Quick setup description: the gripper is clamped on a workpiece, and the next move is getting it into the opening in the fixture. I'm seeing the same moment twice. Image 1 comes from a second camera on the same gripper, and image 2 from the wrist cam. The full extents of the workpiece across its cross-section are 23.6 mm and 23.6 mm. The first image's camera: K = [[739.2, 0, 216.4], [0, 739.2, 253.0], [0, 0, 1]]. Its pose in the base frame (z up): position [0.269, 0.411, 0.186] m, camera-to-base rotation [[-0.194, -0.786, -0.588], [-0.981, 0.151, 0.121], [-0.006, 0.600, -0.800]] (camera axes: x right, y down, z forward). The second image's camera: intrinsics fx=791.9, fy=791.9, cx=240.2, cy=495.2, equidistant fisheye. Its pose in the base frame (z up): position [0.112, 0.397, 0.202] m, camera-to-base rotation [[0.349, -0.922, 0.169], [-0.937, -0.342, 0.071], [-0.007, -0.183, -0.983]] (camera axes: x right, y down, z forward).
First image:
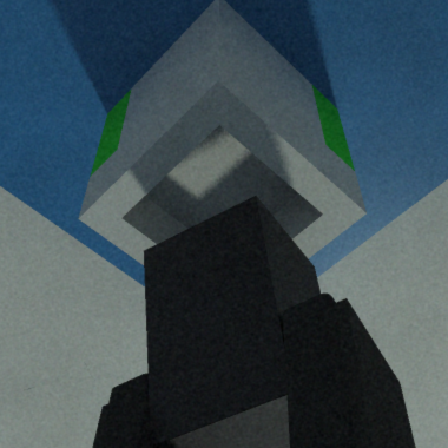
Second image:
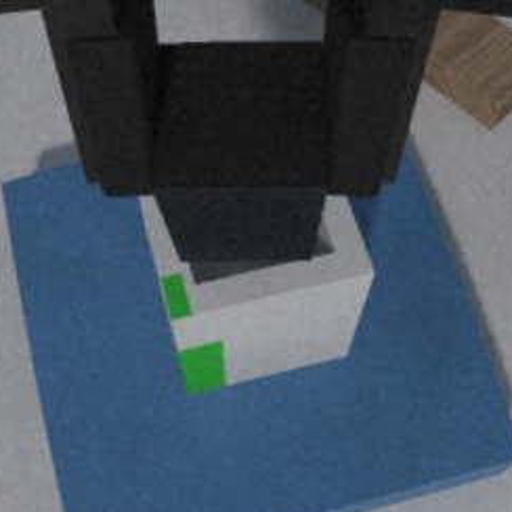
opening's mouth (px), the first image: [222, 216]
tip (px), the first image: [231, 258]
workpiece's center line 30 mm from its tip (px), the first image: [251, 397]
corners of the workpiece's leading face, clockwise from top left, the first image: [143, 250], [255, 194], [314, 266], [210, 312]
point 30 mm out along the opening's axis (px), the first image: [221, 319]
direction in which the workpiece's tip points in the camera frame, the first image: [-0.09, -0.74, 0.66]
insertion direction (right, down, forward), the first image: [0.01, -0.60, 0.80]
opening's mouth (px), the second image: [247, 208]
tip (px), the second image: [245, 201]
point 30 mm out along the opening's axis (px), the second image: [246, 116]
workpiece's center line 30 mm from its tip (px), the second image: [241, 137]
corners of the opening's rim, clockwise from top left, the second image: [162, 169], [294, 140], [335, 252], [194, 285]
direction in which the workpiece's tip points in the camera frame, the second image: [0.03, -0.04, 1.00]
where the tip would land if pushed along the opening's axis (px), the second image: [245, 225]
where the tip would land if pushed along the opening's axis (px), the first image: [231, 230]
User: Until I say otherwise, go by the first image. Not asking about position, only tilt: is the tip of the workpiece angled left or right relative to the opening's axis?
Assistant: left
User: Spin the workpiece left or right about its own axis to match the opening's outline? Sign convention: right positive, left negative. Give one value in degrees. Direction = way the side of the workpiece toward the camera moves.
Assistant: -15
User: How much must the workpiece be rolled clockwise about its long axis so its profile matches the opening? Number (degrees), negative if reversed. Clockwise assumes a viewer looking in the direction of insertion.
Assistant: -15
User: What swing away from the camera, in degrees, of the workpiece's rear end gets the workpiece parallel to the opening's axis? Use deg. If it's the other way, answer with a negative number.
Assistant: -12
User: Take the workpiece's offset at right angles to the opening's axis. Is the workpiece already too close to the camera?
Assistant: No
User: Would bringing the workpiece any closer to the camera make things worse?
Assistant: No
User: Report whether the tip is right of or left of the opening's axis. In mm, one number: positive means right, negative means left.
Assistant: 2
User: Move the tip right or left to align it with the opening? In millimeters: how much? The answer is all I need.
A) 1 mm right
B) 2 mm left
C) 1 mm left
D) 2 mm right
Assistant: B
